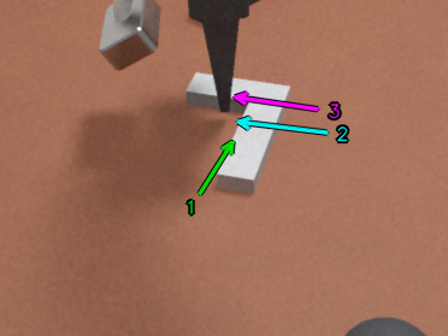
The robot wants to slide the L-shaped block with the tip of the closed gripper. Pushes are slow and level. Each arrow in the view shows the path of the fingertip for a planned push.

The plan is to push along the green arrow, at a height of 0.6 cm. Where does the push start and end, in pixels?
From [200, 193] to [232, 142]

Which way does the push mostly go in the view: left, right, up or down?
up

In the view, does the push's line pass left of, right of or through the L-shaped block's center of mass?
Through it

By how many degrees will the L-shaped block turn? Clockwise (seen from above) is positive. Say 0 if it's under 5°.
0
